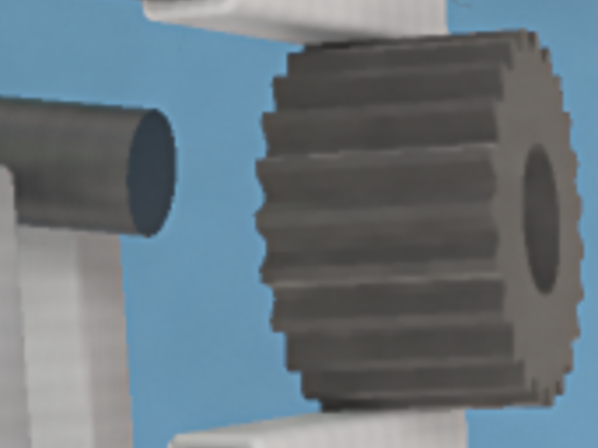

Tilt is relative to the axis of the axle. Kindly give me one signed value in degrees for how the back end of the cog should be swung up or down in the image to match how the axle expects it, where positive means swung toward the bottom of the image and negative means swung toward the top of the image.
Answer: +8°

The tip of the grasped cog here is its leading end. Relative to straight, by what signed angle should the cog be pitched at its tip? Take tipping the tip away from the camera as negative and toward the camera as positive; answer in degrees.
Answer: +4°

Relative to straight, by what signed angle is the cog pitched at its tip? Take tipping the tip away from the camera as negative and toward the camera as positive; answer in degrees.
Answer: -4°

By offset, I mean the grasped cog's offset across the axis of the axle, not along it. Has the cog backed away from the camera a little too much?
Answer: No

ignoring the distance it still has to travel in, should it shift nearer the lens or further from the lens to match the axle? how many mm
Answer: further from the lens, 3.5 mm

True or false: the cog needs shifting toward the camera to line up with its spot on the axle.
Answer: False

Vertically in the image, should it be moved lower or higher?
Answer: Higher
